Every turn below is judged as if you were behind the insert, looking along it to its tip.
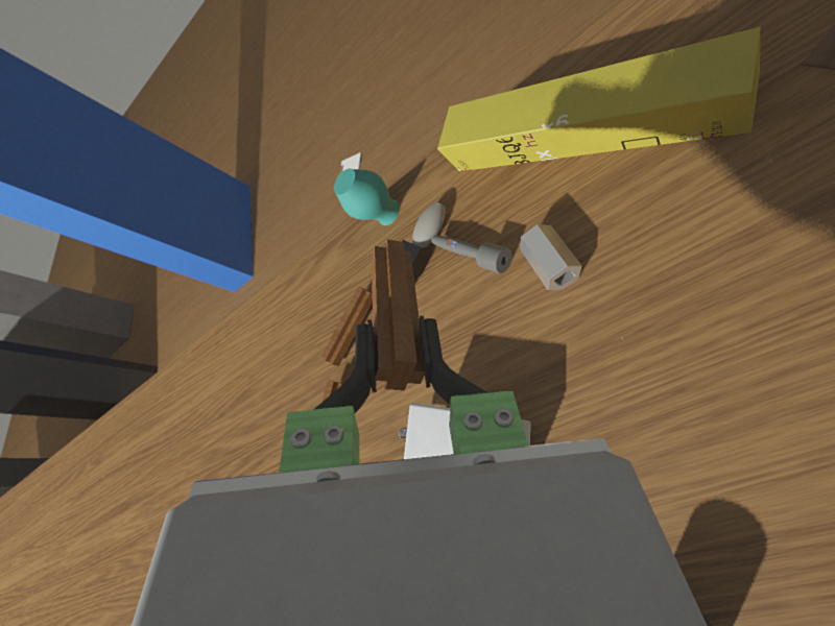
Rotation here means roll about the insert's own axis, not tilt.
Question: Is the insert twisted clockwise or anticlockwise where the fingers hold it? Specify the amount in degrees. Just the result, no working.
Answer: 16 degrees clockwise
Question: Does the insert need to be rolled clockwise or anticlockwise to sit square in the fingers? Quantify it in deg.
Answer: 16 degrees anticlockwise
